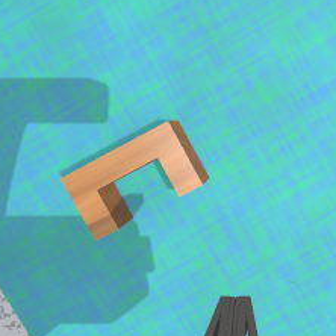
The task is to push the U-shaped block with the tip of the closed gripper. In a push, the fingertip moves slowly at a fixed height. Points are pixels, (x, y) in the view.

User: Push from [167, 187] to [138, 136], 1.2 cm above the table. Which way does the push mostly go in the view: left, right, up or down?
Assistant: up

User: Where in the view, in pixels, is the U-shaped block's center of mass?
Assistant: [135, 172]

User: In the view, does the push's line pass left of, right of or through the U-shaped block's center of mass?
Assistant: Right of it

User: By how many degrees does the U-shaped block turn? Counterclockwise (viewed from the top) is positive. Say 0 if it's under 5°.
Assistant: 25
